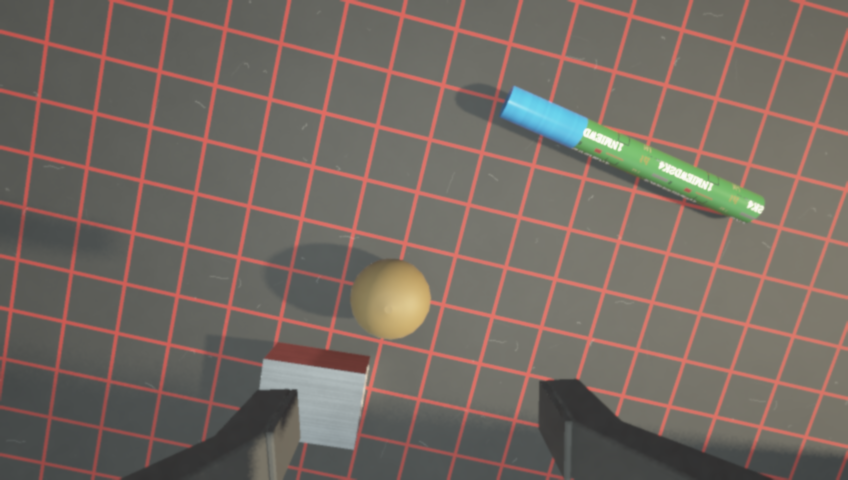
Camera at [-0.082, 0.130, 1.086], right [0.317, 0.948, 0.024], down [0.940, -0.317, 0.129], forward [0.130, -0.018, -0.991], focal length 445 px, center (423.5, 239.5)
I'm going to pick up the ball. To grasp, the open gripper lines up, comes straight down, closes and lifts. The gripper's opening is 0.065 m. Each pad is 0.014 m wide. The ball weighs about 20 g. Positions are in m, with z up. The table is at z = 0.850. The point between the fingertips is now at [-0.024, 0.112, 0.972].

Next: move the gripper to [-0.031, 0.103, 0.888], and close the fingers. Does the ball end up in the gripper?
No

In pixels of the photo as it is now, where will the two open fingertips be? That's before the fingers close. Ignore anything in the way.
[322, 309] and [465, 304]

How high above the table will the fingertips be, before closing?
0.038 m
